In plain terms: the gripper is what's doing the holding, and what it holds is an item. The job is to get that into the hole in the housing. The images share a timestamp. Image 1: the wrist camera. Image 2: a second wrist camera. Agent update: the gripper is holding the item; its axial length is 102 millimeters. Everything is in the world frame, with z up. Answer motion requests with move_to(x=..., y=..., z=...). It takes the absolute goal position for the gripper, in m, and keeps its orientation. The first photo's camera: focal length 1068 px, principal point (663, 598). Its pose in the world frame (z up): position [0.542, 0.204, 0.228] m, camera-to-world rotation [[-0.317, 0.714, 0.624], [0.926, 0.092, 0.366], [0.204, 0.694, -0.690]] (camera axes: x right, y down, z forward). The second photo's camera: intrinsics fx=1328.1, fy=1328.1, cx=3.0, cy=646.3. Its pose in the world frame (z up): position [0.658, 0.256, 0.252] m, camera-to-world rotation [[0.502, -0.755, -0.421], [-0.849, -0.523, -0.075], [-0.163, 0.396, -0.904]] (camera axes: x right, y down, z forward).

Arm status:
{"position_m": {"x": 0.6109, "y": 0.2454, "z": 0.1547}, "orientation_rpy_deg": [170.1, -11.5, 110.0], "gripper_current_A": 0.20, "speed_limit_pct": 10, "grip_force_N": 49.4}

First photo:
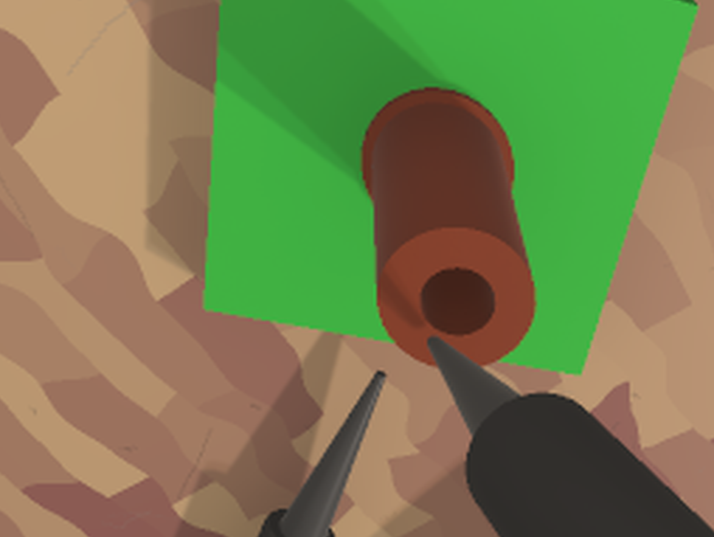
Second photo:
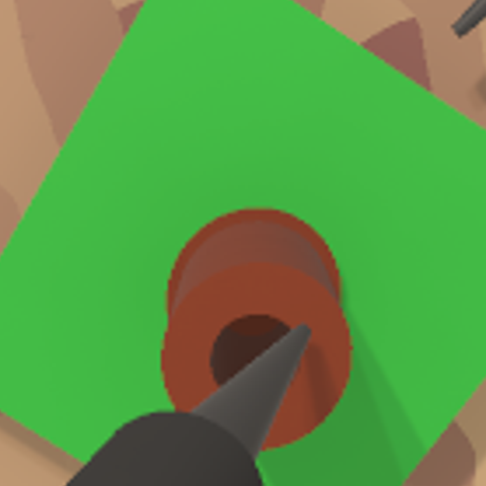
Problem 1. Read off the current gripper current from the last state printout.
0.20 A
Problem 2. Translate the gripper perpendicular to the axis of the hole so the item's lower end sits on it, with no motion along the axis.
move_to(x=0.6042, y=0.2483, z=0.1547)
